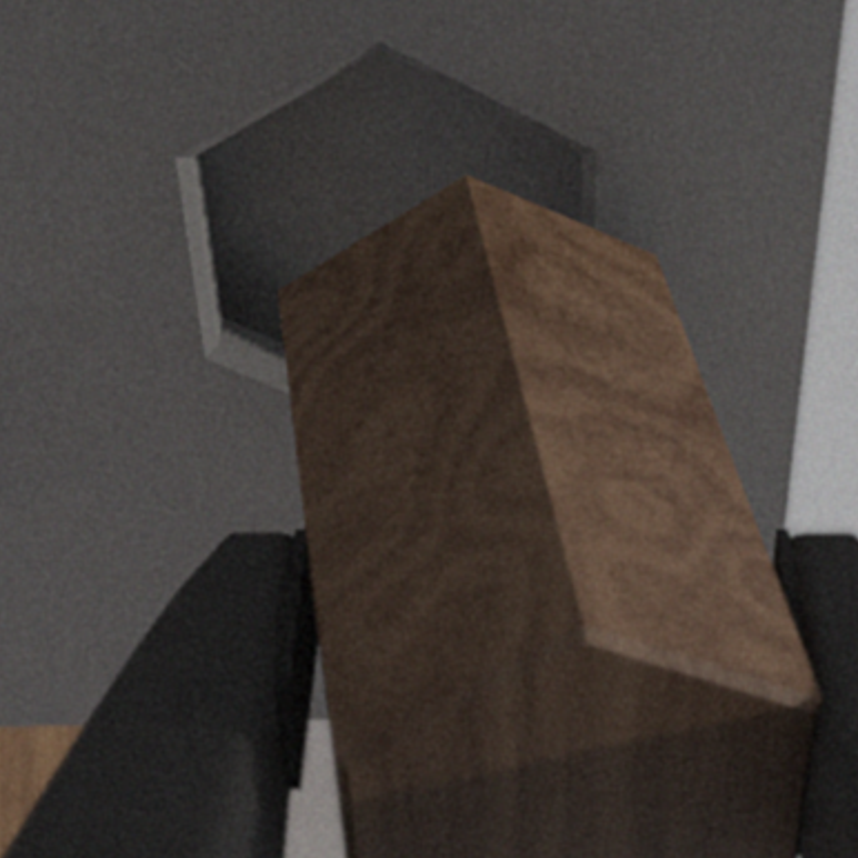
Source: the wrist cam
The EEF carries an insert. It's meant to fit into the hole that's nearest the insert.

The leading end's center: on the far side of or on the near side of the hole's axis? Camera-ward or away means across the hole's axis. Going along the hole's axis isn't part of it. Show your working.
Leading end at (470, 357), hole at (393, 259)
Gap along the axis ≈ 7.1 mm
Pushed straight in, it lands at (470, 305)
Its miss has a component of 43.8 px to the far side
Scale that way ≈ 10.73 px/mm
Offset = 43.8 / 10.73 = 4.1 mm
=> far side

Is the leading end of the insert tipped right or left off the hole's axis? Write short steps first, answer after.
Leading end at (470, 357)
30 mm back along its center line: (532, 621)
If it were straight, that would be at (471, 624)
The difference has a component of 60.8 px right
At about 15.01 px/mm, that's 60.8 / 15.01 = 4.1 mm
Its rear end leans asin(4.1 / 30) = 8° that way, so its leading end points left
=> left

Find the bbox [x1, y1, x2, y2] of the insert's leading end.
[289, 189, 644, 505]

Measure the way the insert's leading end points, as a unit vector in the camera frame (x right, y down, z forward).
[-0.16, -0.70, 0.70]

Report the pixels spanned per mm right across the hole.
12.8

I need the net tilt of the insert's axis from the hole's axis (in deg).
8
